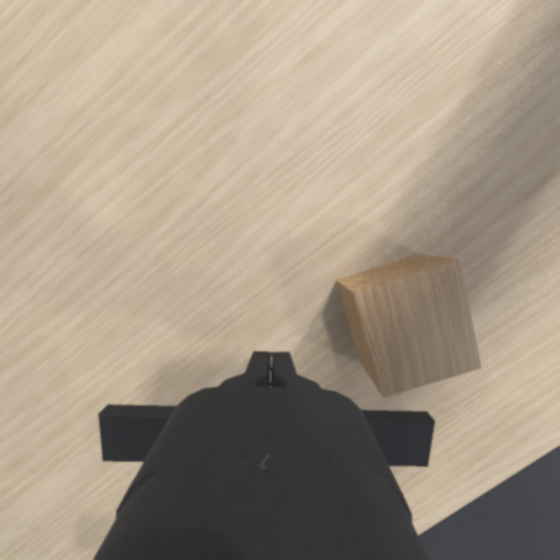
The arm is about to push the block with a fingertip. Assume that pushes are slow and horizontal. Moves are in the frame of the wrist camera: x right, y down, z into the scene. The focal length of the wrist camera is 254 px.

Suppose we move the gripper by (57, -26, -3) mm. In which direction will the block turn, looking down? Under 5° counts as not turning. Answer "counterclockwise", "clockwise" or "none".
clockwise

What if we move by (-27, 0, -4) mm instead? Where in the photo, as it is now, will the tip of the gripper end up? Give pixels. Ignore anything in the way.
(218, 371)

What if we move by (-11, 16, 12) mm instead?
(253, 389)

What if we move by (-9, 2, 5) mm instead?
(255, 370)
